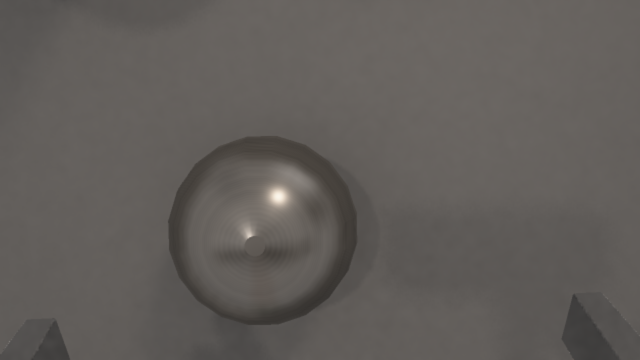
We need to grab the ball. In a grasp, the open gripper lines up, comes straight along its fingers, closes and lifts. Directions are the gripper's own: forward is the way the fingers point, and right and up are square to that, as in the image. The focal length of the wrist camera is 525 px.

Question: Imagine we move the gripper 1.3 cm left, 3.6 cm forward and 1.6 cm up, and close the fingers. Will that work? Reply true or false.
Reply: false
